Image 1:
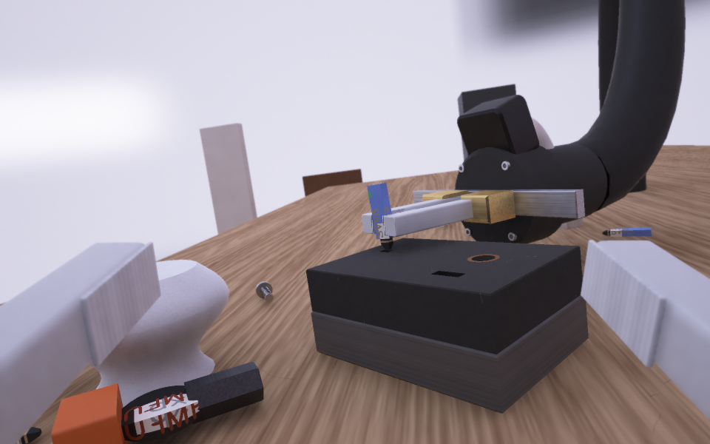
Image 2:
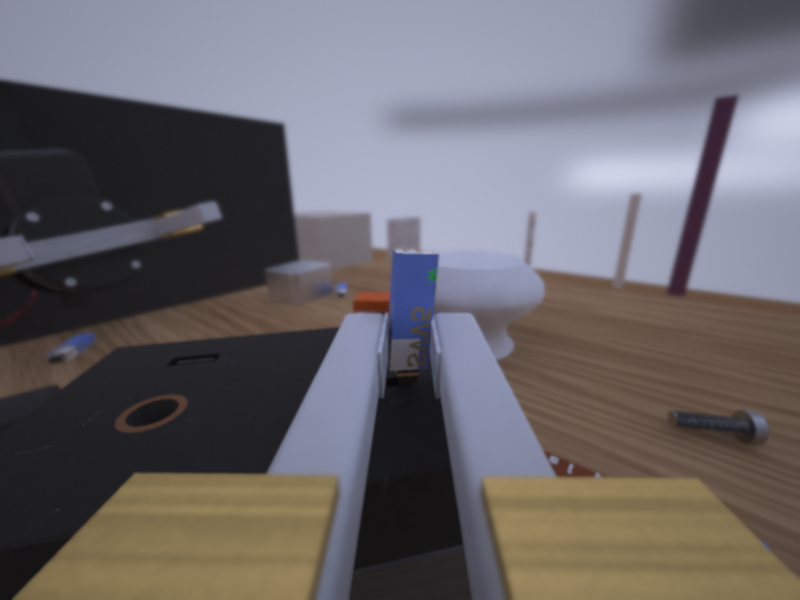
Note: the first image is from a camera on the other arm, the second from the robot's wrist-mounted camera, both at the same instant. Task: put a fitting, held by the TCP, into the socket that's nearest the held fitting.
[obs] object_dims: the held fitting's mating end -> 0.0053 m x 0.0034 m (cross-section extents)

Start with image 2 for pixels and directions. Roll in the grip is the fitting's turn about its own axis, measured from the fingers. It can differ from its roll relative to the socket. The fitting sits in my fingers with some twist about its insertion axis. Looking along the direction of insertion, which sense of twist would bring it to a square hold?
Clockwise
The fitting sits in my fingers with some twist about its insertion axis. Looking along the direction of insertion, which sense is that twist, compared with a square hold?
Counterclockwise
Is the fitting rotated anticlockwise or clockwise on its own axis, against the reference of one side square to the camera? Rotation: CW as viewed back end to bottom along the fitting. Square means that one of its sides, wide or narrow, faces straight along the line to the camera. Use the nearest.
anticlockwise
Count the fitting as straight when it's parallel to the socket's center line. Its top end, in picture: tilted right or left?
right
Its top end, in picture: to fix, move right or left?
left
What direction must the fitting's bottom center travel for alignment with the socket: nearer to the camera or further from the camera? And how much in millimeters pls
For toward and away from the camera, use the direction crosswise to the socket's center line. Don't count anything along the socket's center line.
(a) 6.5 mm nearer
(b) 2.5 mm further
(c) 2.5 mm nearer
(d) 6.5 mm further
b
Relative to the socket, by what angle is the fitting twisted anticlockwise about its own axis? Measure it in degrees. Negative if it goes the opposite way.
0
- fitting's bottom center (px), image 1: (388, 249)
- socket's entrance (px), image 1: (386, 251)
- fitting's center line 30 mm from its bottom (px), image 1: (377, 190)
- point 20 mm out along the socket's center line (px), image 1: (381, 211)
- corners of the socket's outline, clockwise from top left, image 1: (379, 251), (384, 249), (393, 250), (387, 252)
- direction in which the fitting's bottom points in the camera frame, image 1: [0.18, 0.98, 0.08]
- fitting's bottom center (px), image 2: (405, 385)
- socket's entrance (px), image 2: (398, 381)
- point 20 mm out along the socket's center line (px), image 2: (396, 306)
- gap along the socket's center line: 0.2 mm
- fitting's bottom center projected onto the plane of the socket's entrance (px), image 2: (405, 386)
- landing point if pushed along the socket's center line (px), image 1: (388, 249)
